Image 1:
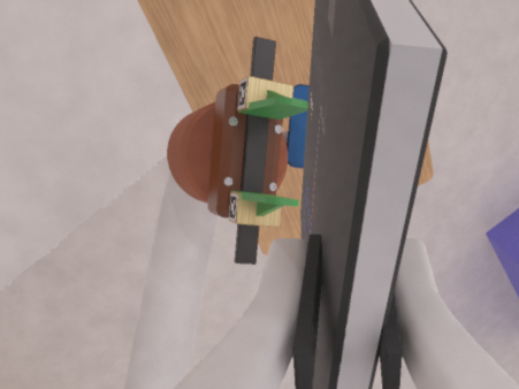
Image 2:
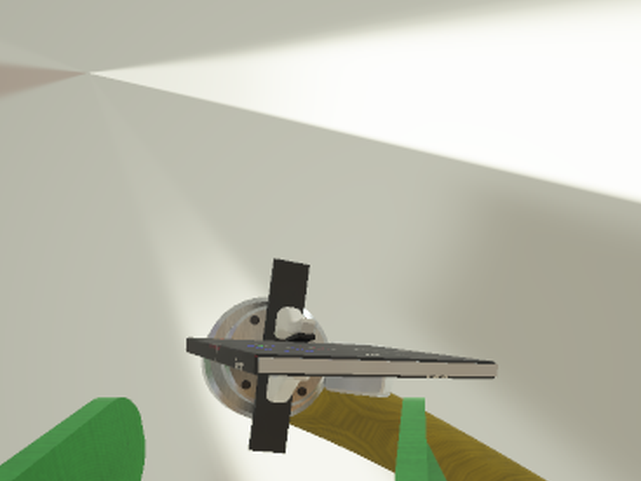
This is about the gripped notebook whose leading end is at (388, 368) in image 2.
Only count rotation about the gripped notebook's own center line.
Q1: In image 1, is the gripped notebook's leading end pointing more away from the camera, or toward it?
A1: away
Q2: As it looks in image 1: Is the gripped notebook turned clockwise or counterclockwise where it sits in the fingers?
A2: clockwise
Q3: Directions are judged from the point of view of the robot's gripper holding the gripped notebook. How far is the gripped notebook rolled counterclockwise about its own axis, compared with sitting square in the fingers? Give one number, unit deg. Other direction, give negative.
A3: -6.5
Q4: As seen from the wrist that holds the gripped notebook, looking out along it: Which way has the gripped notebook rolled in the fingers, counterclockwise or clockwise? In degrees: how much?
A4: 6.5° clockwise
